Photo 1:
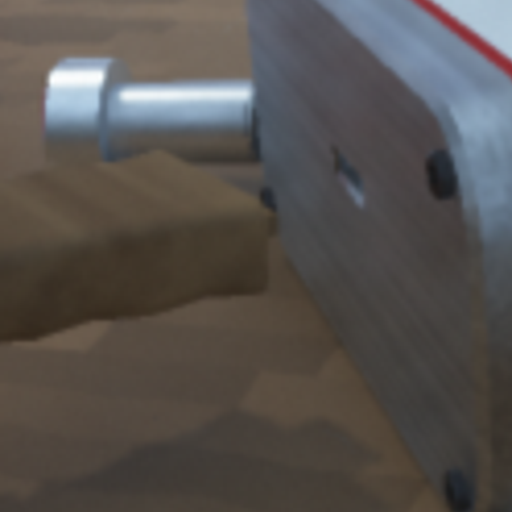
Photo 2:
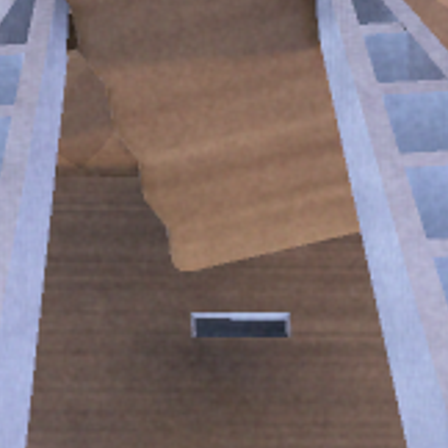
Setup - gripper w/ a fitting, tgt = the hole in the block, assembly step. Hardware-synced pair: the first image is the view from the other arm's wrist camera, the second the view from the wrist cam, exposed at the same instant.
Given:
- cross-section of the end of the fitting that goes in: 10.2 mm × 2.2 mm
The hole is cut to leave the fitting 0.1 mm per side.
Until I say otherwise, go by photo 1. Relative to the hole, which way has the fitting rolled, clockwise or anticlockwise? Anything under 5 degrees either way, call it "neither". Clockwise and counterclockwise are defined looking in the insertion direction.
neither

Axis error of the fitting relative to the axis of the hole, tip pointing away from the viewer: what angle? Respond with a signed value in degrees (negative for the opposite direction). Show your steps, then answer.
If it were straight, the fitting would be seen about 81° from end-on
It's seen about 61° from end-on
Its rear end leans 81 - 61 = 20° toward the viewer, so its tip points away from the viewer
Final answer: 20

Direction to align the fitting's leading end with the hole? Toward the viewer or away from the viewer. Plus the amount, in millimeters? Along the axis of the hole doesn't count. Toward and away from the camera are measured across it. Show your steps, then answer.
Photo 1: tip at (253, 211), hole at (348, 176)
Photo 2: tip at (282, 241), hole at (241, 324)
Let g be the gap along the axis, d the offset away from photo 1's camera, and s the offset downward in photo 1
s ≈ 1.8 mm
In photo 1 it looks 10.2 mm out along the axis: 0.97 g + 0.22 d = 10.2
In photo 2 it looks 3.6 mm across the axis (right is positive): 0.86 d - 0.51 s = 3.6
Solving: g = 9.3 mm, d = 5.3 mm
Final answer: toward, 5.3 mm

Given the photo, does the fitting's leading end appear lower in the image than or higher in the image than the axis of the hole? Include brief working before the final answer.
Tip at (253, 211), hole at (348, 176)
Gap along the axis ≈ 9.3 mm
Pushed straight in, it lands at (340, 196)
Its miss has a component of 18.3 px toward the bottom of the picture
Scale that way ≈ 9.9 px/mm
Offset = 18.3 / 9.9 = 1.8 mm
Final answer: lower
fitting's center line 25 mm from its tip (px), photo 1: (25, 251)
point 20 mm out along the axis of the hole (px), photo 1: (152, 209)
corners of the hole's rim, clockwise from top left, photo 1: (334, 148), (361, 182), (363, 205), (335, 171)
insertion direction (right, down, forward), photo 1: [0.96, -0.18, 0.21]
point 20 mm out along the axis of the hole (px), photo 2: (255, 195)
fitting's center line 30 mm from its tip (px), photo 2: (219, 68)
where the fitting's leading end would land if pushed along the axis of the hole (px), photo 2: (275, 298)

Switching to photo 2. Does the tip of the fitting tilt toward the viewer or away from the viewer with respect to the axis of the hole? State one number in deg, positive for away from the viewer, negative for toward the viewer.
10

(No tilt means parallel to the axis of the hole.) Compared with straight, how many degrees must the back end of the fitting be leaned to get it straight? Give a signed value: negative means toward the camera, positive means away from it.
+10°
